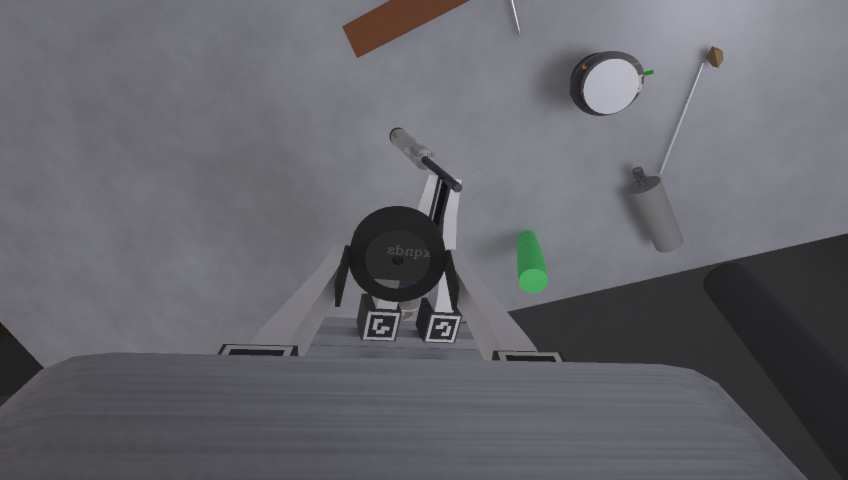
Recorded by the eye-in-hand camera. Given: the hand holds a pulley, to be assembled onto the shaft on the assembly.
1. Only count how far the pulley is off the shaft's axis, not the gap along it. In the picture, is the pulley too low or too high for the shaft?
It's too low in the picture.
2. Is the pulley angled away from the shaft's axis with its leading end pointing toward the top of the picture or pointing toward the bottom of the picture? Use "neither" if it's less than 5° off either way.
neither
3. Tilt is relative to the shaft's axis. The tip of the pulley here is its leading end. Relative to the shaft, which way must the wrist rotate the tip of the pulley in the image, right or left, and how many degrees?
Left, 12 degrees
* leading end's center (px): [397, 249]
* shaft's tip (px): [457, 188]
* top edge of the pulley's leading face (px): [396, 205]
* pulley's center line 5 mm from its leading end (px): [397, 254]
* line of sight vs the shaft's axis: 25°
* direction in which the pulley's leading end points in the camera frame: [-0.05, -0.42, 0.91]
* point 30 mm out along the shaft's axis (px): [486, 213]
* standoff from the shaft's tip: 6 mm
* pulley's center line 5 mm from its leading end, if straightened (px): [400, 254]
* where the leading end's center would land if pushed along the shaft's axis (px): [395, 243]
